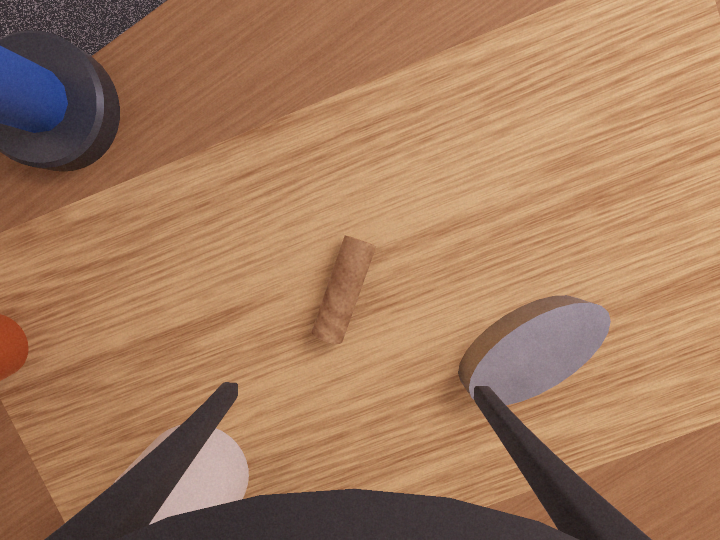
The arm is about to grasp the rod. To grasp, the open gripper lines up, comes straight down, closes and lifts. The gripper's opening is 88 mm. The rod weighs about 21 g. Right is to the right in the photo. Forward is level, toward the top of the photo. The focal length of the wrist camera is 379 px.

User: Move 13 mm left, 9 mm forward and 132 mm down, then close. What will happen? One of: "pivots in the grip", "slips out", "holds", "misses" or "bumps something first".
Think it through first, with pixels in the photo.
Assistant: Open fingertips: [277, 299] and [400, 301]
Their height above the table: 20 mm
Way in: clear.
The fingers overlap it by 4 mm from their tips.
They meet a corner or a slope.
That's too steep for friction to hold.
Answer: slips out

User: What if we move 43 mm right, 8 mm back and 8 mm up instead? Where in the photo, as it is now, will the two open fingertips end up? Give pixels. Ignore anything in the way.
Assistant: [352, 421] and [600, 424]

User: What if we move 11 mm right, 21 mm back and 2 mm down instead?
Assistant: [269, 439] and [497, 442]
